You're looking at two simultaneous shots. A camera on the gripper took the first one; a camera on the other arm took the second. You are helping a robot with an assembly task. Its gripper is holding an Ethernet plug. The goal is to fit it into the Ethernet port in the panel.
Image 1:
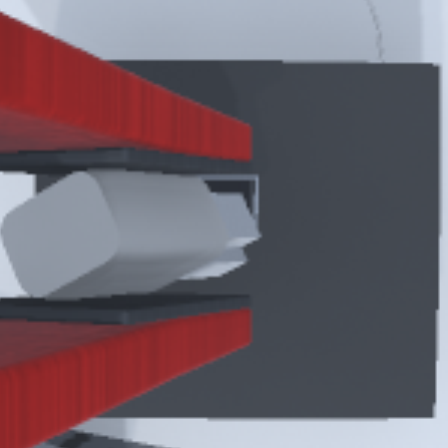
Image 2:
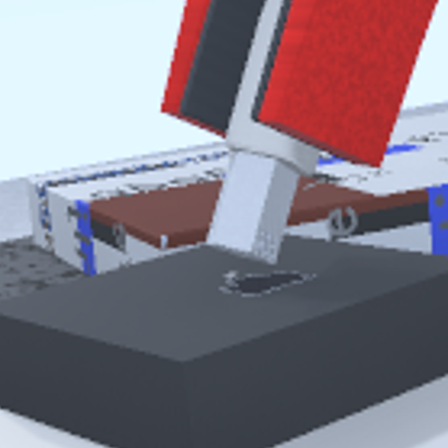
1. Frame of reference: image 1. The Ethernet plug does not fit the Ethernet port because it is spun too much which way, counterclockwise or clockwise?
counterclockwise

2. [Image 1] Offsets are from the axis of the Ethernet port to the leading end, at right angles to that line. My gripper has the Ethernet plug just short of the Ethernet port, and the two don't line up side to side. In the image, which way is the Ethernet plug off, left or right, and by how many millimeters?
Right, 1 mm

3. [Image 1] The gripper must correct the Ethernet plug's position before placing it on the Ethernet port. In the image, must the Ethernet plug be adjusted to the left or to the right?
To the left

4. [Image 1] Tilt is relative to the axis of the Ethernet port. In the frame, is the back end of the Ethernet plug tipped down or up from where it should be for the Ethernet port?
up

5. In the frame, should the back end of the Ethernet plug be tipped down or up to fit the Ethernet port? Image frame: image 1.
down

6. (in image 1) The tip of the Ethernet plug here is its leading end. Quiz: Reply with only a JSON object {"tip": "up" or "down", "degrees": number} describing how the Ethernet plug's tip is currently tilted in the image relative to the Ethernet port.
{"tip": "down", "degrees": 2}

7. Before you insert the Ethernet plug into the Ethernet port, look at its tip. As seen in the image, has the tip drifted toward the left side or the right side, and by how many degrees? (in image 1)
The right side, 27 degrees

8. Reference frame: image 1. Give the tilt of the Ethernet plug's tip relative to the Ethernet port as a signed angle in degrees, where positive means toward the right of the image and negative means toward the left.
+27°

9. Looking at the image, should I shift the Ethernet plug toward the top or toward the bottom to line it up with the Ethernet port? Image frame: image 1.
Shift it toward the top of the image.

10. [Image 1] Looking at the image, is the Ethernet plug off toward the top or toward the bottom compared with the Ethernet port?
It's off toward the bottom of the image.

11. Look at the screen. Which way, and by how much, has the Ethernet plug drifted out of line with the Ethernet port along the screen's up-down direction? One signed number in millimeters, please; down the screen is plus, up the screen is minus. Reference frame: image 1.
+4 mm
